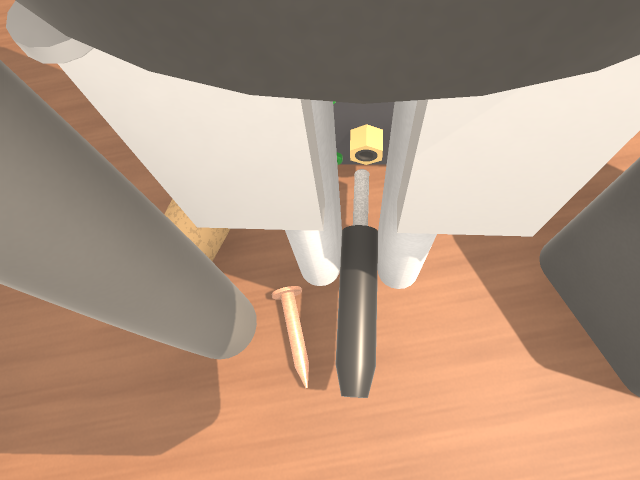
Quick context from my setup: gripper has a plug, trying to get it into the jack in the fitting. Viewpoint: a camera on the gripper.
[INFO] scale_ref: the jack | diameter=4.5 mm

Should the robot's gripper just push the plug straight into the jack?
Not yet. Move the plug 1.0 mm right and 4.1 mm farther from the camera. Then slide it straight in.
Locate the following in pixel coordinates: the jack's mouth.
(366, 155)
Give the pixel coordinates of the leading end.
(362, 171)
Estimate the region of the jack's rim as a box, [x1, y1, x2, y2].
[358, 151, 373, 159]
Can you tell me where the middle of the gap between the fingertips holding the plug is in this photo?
(359, 250)
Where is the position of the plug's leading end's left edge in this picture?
(357, 171)
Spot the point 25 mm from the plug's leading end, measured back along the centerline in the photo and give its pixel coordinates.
(359, 257)
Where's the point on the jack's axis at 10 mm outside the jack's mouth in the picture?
(365, 186)
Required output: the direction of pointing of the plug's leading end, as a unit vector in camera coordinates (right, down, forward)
[0.06, -0.93, 0.36]
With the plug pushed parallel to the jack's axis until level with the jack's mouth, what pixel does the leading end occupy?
(362, 148)
